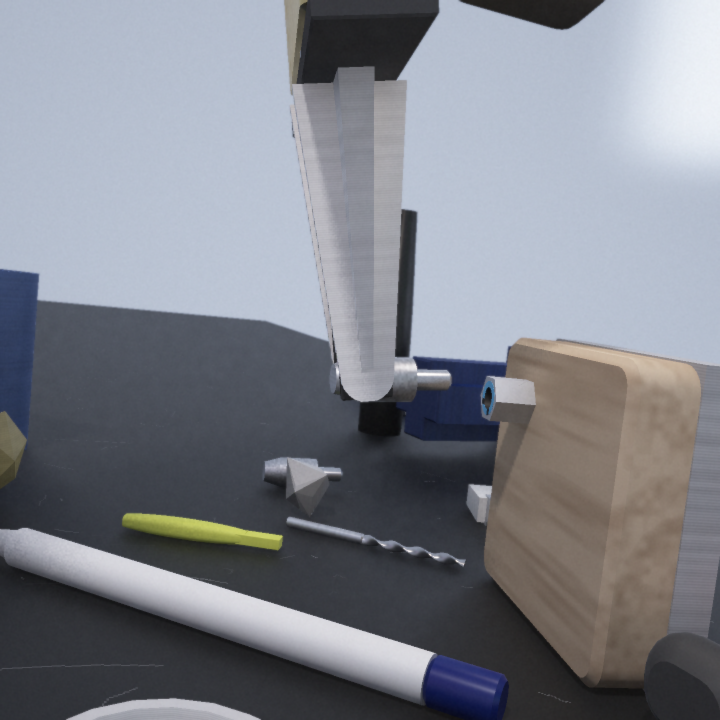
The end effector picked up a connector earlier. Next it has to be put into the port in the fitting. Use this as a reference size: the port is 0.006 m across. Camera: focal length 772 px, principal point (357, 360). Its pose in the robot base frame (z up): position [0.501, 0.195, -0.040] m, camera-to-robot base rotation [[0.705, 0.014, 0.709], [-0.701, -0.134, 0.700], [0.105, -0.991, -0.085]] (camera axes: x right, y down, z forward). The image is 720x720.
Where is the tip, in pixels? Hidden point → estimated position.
(448, 380)
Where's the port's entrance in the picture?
(488, 398)
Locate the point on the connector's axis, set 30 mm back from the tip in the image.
(340, 378)
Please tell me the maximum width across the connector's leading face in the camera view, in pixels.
14 px
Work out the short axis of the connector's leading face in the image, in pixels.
5 px
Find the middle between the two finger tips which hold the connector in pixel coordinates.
(363, 394)
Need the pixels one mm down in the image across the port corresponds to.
3.7
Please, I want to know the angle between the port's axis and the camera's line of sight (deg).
71 deg
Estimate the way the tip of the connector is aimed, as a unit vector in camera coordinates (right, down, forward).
[0.96, 0.02, 0.27]
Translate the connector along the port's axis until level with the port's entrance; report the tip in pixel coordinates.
(489, 384)
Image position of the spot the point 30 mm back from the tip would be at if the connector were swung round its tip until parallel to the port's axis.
(338, 370)
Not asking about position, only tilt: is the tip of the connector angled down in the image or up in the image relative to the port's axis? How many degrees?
up, 4 deg
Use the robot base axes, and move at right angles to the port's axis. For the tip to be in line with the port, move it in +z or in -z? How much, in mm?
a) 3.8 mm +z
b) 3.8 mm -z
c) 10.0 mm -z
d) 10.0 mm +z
b
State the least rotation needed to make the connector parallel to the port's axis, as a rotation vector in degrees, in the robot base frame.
[2, 3, -6]
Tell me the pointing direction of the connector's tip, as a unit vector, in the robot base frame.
[0.87, -0.49, 0.06]
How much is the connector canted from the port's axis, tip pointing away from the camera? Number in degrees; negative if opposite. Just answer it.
+6
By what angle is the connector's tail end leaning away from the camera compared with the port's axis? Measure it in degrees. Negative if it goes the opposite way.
-6
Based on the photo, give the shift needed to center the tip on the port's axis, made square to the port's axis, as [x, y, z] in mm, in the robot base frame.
[-0.1, -0.1, -3.8]
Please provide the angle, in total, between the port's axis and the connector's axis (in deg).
7 deg
